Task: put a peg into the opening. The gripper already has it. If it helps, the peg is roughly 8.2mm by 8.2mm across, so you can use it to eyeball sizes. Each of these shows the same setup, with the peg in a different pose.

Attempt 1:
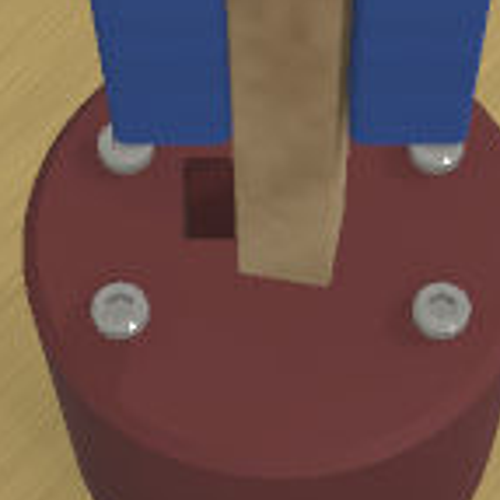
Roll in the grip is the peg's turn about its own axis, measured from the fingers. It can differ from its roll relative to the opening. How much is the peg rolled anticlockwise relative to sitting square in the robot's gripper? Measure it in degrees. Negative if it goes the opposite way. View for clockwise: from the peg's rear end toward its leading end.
-10.3
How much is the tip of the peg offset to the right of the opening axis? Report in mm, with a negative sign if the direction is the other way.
5.7
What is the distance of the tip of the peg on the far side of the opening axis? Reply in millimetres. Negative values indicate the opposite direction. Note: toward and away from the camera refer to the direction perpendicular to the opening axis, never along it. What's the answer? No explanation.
-11.1

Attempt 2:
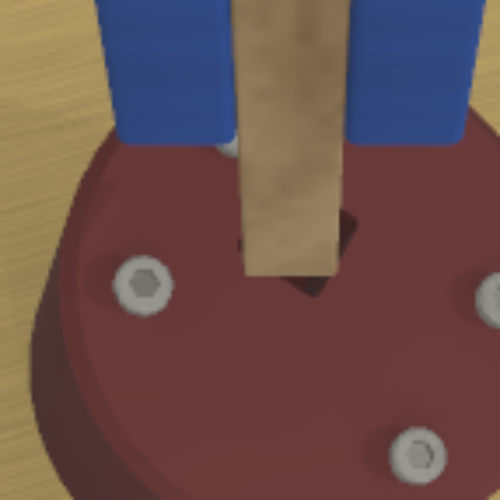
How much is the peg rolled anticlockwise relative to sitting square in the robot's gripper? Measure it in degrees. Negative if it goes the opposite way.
0.7
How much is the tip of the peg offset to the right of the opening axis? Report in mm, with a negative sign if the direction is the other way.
-3.0
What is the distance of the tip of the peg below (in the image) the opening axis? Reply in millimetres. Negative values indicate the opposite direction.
2.9

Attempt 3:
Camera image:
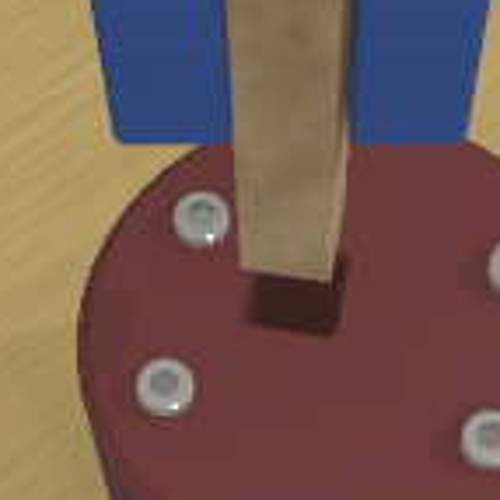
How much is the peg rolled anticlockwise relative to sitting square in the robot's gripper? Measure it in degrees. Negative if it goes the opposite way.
-9.9
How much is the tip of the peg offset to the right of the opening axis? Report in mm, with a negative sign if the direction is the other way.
-0.3
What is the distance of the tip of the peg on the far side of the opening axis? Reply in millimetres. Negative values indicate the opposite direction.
0.0

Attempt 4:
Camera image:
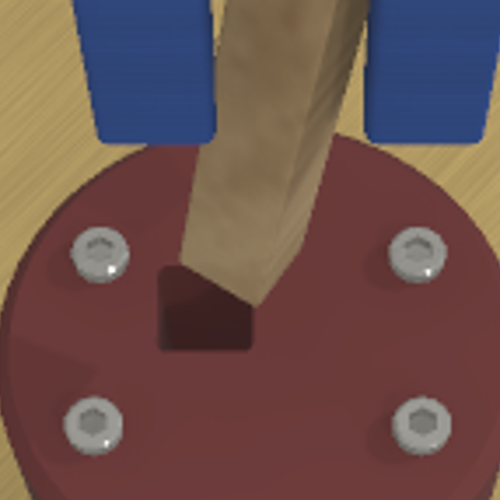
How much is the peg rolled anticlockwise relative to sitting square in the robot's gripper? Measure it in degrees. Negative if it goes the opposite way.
-30.1
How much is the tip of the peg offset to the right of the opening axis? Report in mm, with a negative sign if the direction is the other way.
3.7
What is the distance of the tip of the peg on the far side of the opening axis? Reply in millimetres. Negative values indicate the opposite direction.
-0.9

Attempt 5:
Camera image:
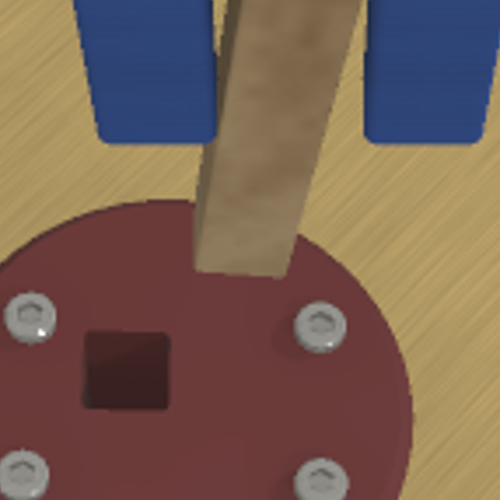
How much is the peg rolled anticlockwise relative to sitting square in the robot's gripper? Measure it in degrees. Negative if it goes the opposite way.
0.0
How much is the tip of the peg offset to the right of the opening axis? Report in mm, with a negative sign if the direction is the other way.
10.8

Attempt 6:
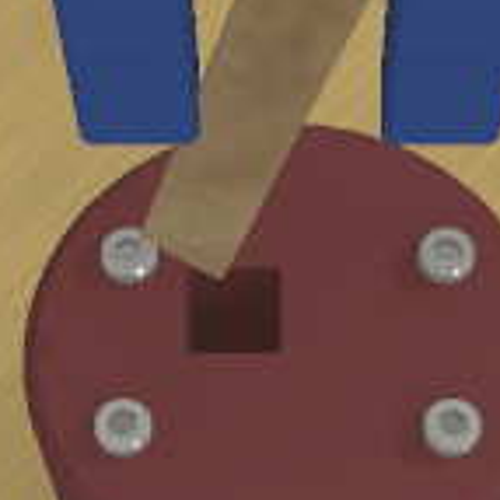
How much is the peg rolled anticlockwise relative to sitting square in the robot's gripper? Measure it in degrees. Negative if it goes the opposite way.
-23.3
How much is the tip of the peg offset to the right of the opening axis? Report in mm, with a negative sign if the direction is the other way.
-2.6
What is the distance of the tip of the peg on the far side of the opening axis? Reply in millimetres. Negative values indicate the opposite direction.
2.5

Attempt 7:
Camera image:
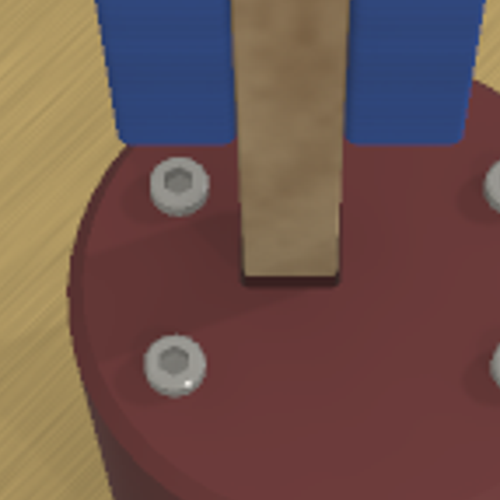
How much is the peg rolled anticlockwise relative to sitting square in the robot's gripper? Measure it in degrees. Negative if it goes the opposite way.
0.0
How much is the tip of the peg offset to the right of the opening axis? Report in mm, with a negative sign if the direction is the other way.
0.0
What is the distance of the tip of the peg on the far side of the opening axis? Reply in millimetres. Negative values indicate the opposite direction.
0.0

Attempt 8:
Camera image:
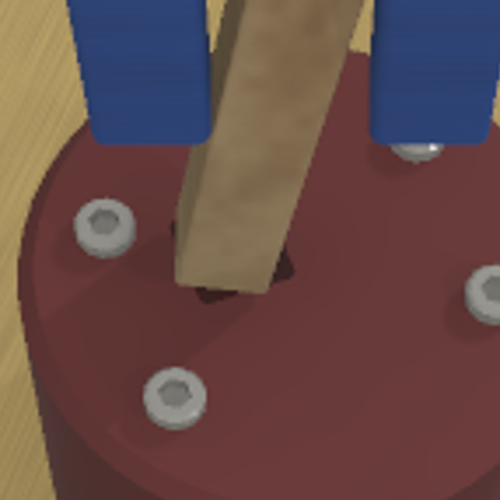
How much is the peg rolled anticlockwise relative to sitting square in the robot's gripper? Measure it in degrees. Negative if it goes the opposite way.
0.5
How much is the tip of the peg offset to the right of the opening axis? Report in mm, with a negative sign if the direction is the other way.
-0.9
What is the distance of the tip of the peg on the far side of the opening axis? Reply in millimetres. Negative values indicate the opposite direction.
-0.9
